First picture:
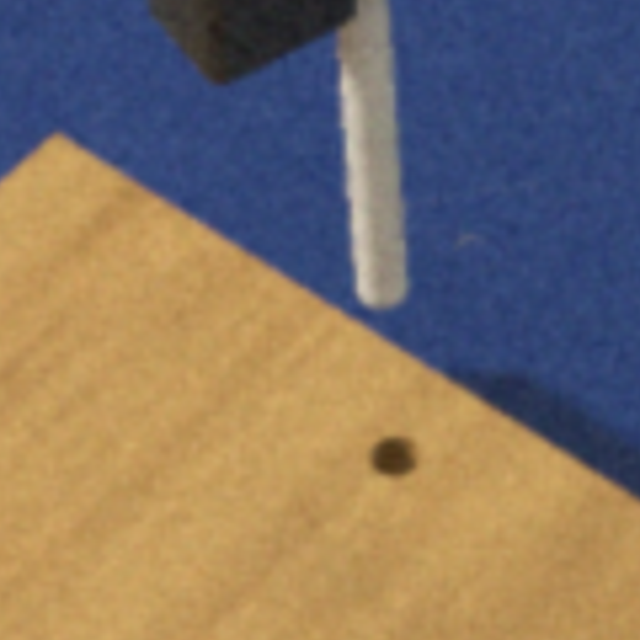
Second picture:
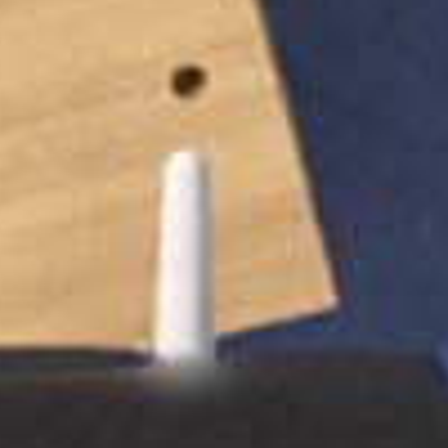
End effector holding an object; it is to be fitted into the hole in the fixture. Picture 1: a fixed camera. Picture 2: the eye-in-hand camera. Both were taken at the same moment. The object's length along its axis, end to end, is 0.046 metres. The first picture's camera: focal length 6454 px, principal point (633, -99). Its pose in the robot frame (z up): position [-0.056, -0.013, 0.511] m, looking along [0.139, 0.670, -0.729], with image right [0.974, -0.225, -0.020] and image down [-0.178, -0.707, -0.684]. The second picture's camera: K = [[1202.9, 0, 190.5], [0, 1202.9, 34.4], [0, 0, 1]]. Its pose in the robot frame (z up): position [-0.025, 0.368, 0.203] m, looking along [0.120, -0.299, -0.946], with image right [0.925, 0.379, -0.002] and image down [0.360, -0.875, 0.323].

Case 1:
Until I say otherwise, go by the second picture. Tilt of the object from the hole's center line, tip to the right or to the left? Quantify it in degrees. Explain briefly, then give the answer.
Tip at (188, 170)
20 mm back along its center line: (186, 286)
If it were straight, that would be at (187, 284)
The difference has a component of 0.6 px to the left
At about 13.22 px/mm, that's 0.6 / 13.22 = 0.0 mm
Its rear end leans asin(0.0 / 20) = 0° that way
Answer: 0°
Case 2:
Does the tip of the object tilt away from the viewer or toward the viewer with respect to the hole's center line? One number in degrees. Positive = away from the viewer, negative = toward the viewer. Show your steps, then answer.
If it were straight, the object would be seen about 25° from end-on
It's seen about 26° from end-on
Its rear end leans 26 - 25 = 1° away from the viewer, so its tip points toward the viewer
Answer: -1
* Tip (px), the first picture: (382, 288)
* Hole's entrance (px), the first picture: (395, 456)
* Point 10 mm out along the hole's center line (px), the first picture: (389, 382)
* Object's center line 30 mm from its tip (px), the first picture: (364, 46)
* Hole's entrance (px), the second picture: (189, 82)
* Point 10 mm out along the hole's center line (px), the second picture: (189, 118)
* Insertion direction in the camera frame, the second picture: [0.00, -0.32, 0.95]
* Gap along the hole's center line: 22.2 mm
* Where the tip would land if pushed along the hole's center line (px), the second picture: (189, 83)
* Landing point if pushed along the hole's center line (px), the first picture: (395, 456)
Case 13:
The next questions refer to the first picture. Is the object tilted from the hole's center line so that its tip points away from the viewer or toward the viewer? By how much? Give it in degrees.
0°
